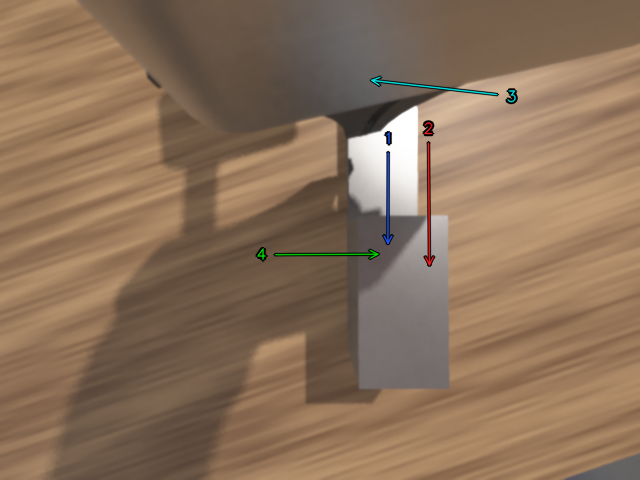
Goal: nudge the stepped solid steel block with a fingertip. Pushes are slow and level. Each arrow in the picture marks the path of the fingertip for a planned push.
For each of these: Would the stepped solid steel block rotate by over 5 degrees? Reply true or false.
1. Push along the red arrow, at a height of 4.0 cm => true
